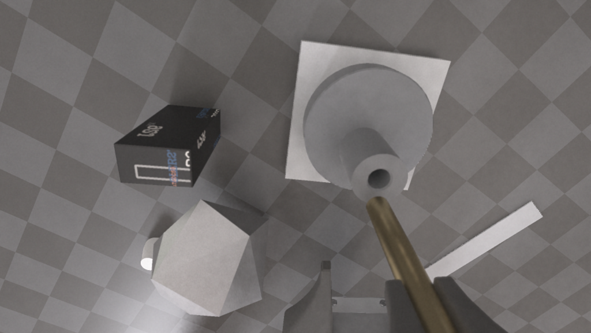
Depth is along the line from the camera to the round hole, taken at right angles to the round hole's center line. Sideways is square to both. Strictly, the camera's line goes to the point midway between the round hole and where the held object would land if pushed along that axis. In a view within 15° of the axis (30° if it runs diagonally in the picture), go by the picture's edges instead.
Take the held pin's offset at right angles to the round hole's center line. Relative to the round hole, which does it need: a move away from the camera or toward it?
toward

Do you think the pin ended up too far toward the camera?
No

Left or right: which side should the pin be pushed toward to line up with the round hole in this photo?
right

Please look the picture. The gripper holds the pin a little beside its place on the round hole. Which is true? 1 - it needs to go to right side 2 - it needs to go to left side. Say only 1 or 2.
1
